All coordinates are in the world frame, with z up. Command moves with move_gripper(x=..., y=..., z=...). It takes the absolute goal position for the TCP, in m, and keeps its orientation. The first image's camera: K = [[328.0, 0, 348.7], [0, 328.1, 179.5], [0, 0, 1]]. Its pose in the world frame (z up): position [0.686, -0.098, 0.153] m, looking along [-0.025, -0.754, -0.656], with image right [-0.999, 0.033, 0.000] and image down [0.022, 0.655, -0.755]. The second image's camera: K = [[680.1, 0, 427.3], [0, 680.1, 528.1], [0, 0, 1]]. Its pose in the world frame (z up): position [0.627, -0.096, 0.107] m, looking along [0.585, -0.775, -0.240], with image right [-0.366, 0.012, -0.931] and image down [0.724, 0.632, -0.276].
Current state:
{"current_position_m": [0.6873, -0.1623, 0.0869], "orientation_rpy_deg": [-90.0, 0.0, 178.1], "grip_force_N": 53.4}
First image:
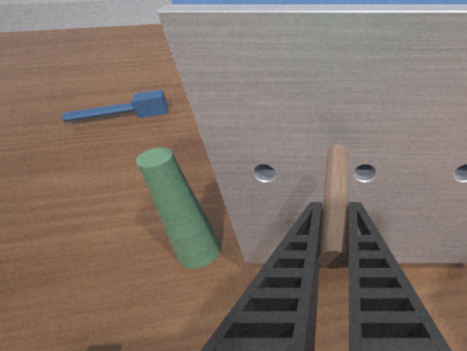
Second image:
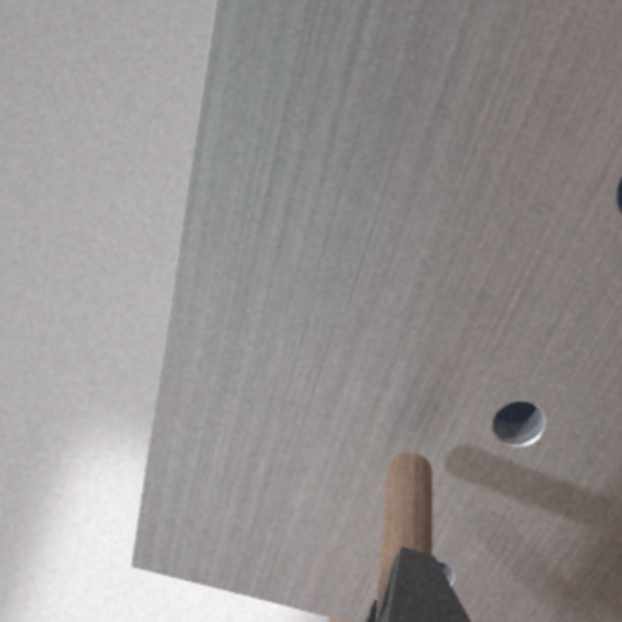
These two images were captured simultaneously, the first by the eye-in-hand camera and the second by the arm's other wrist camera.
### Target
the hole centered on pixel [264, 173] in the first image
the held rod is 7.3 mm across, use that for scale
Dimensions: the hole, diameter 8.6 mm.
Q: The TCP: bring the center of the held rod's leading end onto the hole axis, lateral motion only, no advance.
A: move_gripper(x=0.7167, y=-0.1633, z=0.0710)
